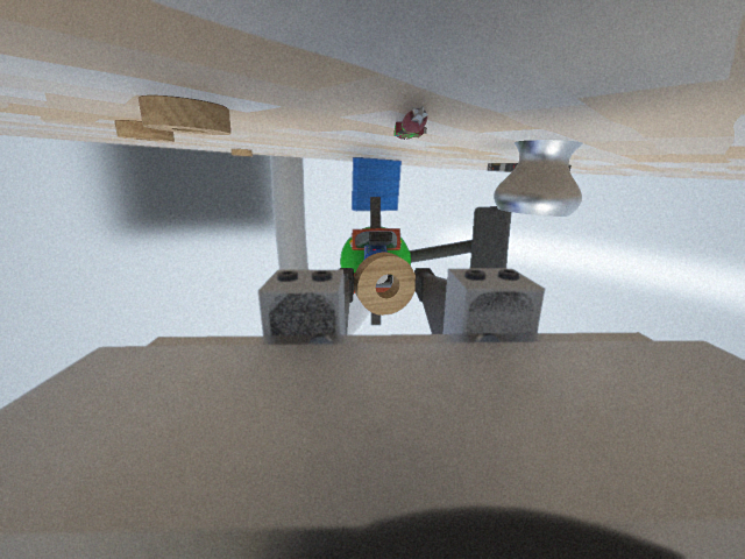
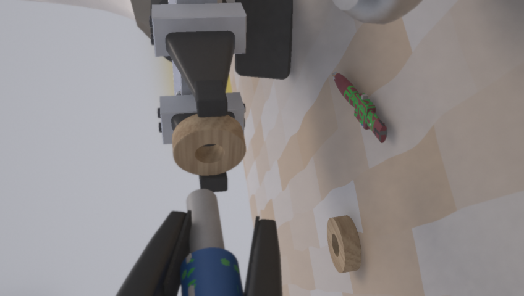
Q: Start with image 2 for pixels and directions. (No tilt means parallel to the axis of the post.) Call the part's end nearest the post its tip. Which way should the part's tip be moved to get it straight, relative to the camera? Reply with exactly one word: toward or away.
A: toward

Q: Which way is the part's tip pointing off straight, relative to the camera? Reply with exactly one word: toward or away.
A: away

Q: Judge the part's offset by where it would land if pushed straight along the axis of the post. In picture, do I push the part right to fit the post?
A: No
